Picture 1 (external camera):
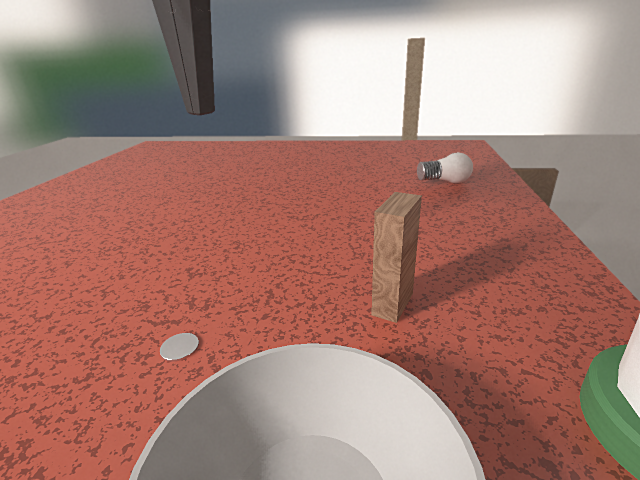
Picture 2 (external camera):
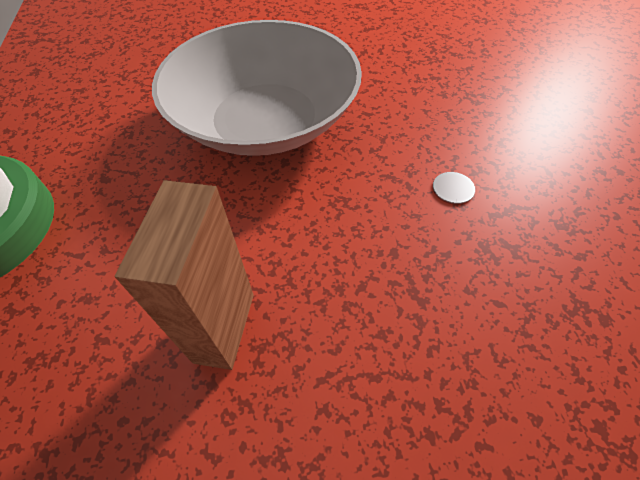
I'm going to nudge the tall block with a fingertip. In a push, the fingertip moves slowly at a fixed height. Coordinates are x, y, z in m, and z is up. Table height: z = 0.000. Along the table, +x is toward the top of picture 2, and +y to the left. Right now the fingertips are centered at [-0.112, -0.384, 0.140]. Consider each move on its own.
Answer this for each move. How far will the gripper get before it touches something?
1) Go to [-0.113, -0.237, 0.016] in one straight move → About 0.149 m
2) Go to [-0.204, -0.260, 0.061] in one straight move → All the way
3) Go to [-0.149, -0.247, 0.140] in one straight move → All the way
